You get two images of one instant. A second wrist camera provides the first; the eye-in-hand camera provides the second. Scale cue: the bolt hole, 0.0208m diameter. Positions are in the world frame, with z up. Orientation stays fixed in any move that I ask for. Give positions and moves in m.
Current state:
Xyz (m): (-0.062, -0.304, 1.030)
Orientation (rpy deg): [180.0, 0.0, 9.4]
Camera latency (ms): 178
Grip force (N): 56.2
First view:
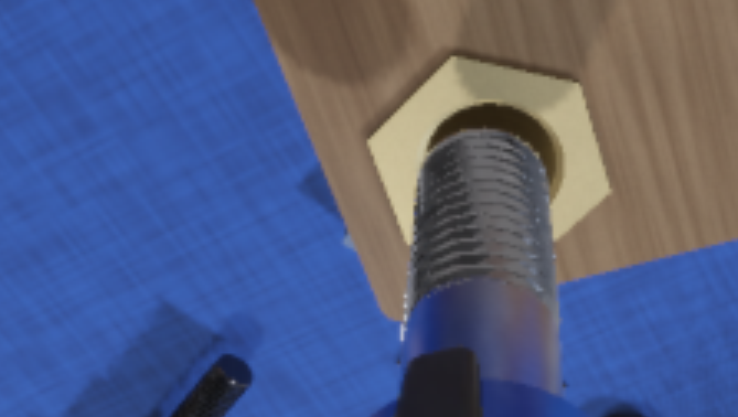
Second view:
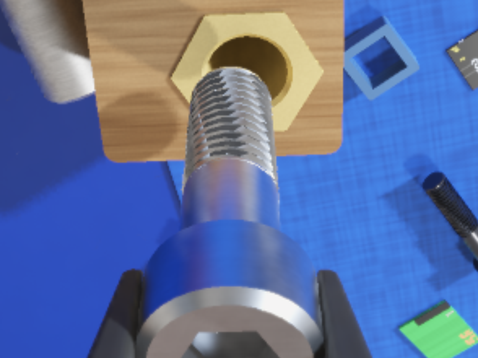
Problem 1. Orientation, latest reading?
[180.0, 0.0, 9.4]
